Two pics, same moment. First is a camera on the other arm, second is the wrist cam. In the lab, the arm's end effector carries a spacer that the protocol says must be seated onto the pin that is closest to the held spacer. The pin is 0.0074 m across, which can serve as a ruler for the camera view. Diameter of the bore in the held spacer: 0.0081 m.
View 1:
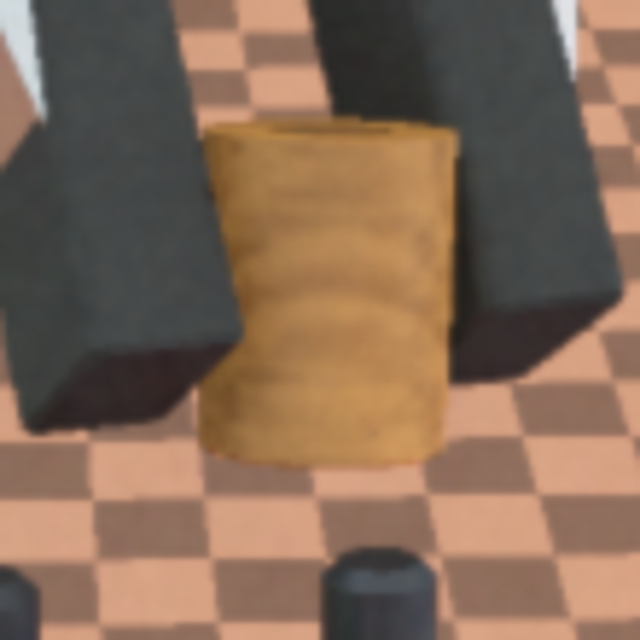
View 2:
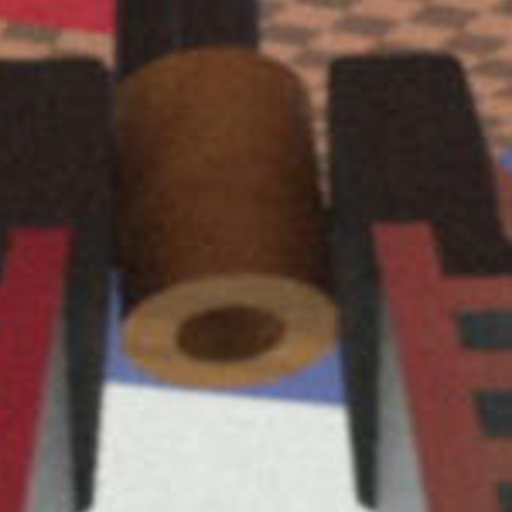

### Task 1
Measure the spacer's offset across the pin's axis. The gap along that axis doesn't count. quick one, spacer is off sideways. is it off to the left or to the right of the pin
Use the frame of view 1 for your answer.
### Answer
to the left
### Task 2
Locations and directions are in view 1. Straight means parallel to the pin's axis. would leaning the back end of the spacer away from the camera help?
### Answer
no
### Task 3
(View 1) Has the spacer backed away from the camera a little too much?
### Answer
Yes
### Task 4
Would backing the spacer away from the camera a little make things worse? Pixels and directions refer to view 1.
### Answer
Yes
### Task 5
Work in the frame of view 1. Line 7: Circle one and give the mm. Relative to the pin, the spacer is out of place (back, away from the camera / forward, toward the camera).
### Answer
Back, away from the camera, 6.6 mm
